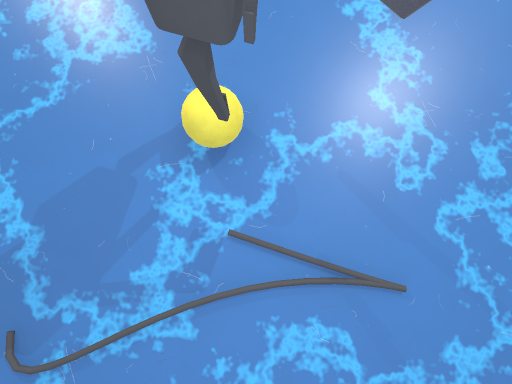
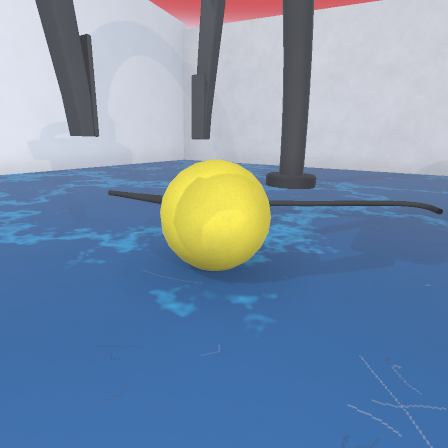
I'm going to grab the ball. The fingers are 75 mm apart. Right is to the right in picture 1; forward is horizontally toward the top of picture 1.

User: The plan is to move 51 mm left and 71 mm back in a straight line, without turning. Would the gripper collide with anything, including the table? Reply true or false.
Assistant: false
